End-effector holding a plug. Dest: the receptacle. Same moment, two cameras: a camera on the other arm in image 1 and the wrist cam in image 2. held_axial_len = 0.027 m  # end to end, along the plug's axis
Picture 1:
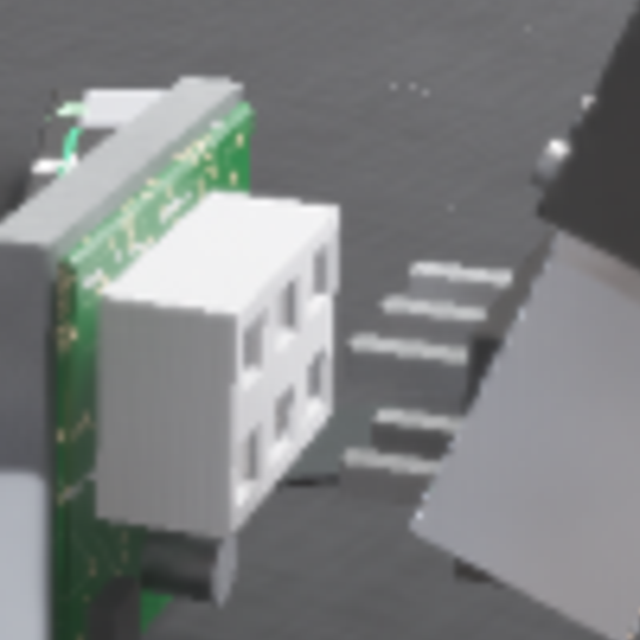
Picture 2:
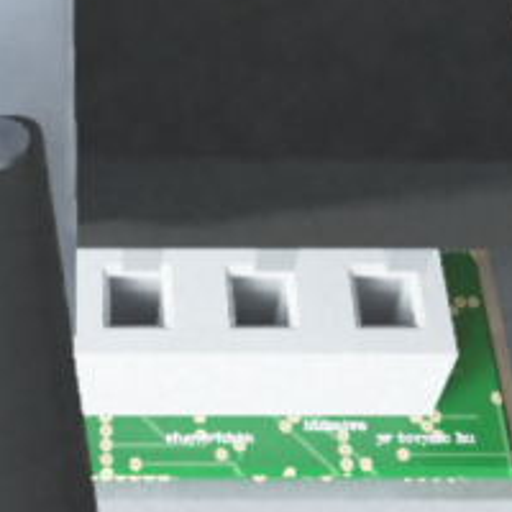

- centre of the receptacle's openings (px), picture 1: (285, 368)
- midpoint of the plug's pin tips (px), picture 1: (379, 375)
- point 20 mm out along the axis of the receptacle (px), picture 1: (477, 395)
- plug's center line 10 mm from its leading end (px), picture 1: (475, 388)
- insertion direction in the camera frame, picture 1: [-0.94, -0.14, 0.31]
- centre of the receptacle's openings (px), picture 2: (256, 239)
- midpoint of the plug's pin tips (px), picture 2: (265, 195)
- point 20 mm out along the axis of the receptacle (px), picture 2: (277, 131)
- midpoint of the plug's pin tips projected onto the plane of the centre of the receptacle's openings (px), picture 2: (255, 245)
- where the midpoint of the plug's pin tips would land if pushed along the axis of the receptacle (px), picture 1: (286, 362)
